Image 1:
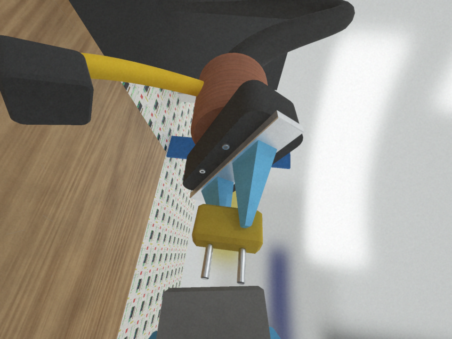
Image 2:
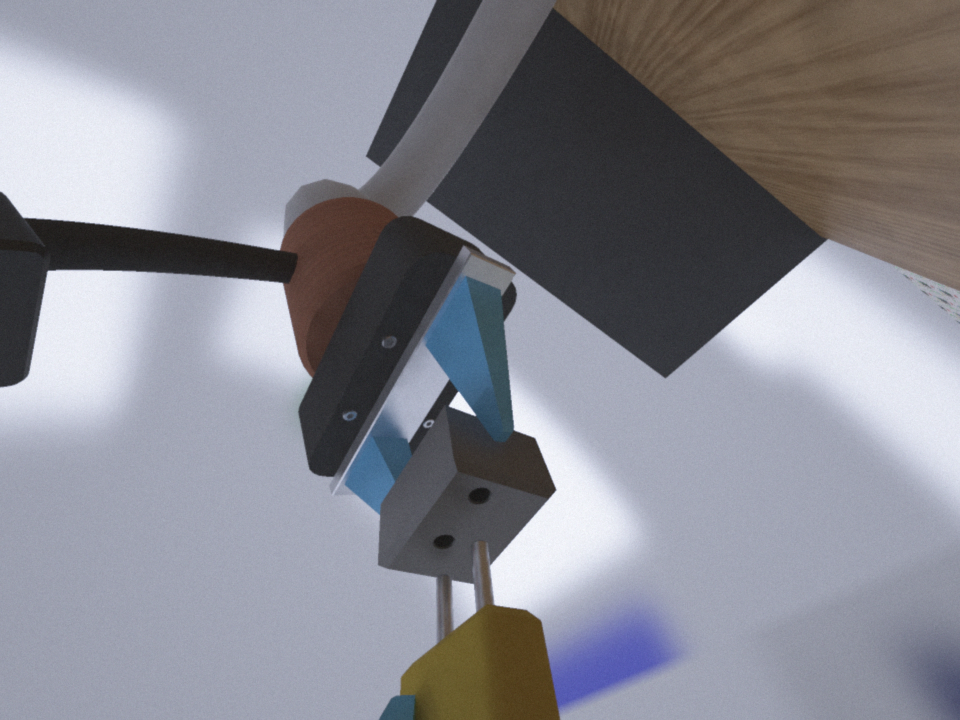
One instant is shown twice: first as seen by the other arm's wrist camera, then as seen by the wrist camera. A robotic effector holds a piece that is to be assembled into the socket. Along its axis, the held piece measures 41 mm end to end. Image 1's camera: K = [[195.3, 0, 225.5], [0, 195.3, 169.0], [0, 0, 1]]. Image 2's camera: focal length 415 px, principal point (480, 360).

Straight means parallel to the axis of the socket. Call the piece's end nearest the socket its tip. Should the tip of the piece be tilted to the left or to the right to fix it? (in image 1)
The tip should be tilted to the right.

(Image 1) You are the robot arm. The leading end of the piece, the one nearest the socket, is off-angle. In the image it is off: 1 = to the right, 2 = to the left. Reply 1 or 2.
2

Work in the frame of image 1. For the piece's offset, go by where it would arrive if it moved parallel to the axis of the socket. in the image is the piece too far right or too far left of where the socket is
too far right

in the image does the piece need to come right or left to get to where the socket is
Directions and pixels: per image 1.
left

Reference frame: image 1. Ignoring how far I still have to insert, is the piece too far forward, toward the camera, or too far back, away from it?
It's too far back.
